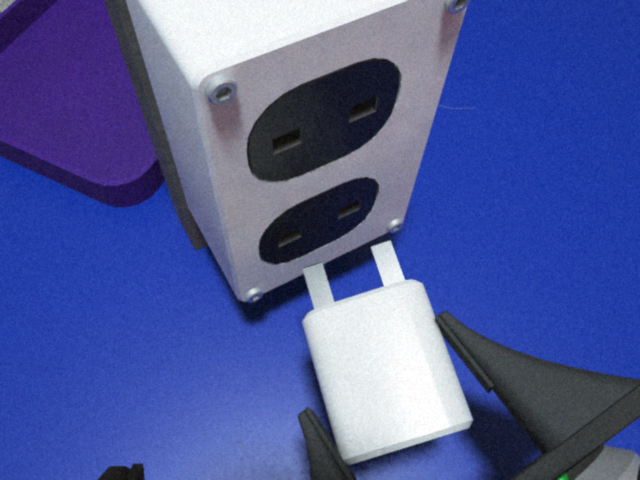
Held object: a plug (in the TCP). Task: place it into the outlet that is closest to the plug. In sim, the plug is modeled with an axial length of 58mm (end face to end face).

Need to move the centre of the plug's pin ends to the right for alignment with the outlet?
No
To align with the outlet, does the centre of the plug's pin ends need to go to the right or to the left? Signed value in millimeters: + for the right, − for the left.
-1
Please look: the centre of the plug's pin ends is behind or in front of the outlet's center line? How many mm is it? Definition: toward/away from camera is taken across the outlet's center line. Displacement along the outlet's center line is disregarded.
0 mm
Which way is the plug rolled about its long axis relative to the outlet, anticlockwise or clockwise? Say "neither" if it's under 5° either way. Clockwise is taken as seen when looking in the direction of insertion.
Anticlockwise
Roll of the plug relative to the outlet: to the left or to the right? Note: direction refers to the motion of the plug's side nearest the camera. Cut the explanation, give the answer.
Left
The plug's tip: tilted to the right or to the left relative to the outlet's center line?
Right
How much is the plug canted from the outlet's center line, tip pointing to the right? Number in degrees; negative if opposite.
15
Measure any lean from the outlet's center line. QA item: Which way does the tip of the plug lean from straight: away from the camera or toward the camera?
The tip leans 2° toward the camera.
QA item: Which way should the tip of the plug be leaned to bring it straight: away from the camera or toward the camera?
The tip should be leaned 2° away from the camera.
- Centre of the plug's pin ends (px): (346, 255)
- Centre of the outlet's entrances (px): (320, 223)
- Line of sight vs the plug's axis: 71°
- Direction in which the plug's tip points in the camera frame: [-0.28, -0.89, 0.36]
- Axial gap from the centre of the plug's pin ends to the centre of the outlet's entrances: 14 mm
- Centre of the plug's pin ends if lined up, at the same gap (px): (342, 257)
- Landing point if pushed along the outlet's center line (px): (324, 221)
